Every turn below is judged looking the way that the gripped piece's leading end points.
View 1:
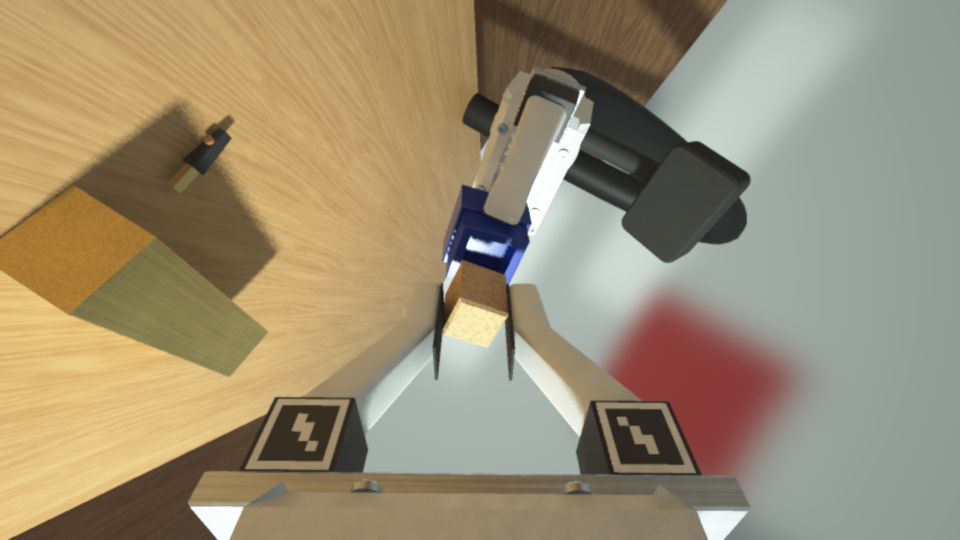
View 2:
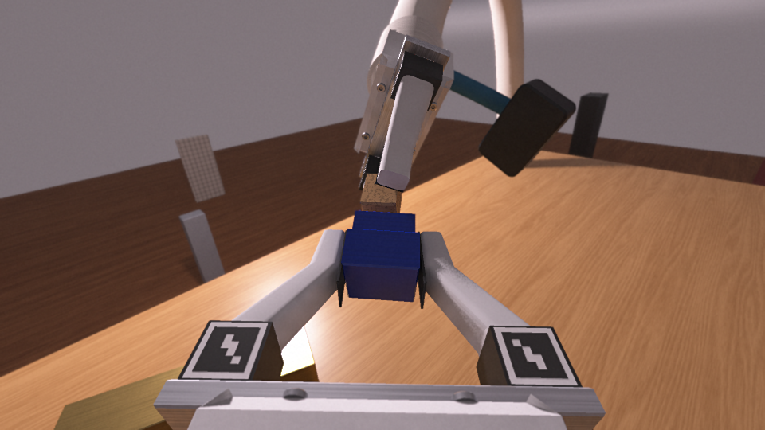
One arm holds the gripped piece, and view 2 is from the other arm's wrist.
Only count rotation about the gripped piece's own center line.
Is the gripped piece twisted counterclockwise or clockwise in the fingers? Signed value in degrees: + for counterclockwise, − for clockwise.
-22
